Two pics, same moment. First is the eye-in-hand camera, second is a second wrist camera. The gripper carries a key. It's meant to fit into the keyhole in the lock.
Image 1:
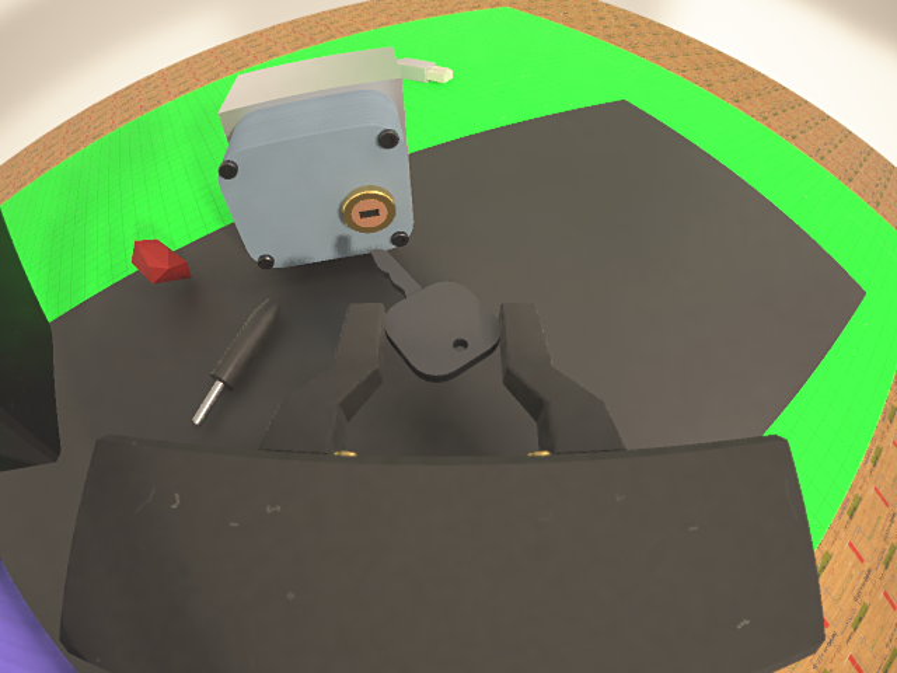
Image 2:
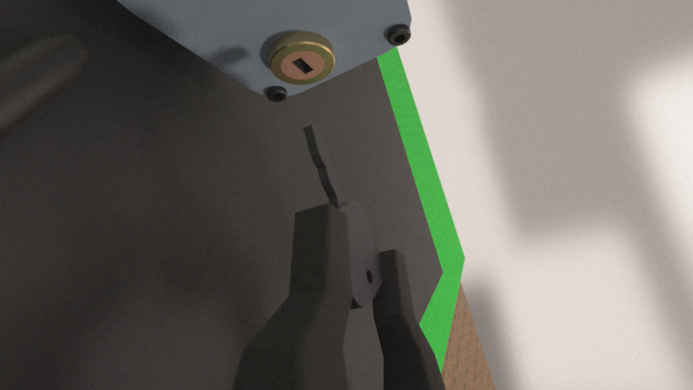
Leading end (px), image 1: [373, 252]
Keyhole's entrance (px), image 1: [369, 213]
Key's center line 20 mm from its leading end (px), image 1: [408, 291]
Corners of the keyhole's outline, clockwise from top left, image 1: [358, 211], [378, 208], [379, 215], [360, 218]
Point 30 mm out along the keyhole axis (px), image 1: [375, 276]
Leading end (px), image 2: [308, 126]
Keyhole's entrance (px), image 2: [302, 66]
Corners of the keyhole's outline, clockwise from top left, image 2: [291, 62], [300, 57], [314, 69], [305, 74]
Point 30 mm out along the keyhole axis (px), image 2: [315, 162]
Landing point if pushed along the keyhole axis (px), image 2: [301, 66]
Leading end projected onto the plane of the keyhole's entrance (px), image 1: [369, 214]
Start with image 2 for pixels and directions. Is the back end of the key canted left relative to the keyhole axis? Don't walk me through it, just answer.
No
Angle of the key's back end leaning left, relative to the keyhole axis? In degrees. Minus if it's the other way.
-13
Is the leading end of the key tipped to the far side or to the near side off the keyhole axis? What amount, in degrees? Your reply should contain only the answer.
Near side, 23°
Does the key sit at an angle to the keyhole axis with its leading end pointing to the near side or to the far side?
Near side
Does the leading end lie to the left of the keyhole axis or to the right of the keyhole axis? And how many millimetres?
Left, 0.5 mm
